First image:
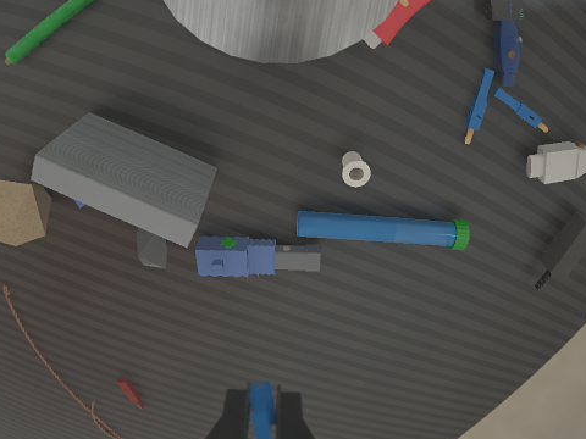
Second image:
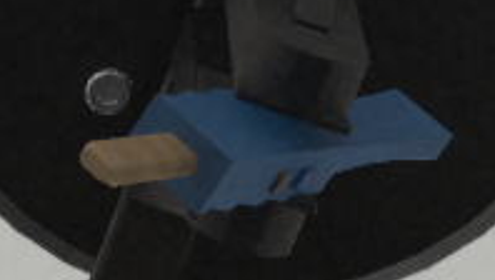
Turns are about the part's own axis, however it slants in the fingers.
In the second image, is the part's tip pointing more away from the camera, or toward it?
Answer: Toward

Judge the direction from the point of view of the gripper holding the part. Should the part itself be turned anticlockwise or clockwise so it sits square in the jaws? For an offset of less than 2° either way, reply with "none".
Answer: Clockwise

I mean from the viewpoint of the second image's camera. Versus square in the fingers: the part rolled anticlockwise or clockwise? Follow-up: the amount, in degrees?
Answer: Clockwise, 13°
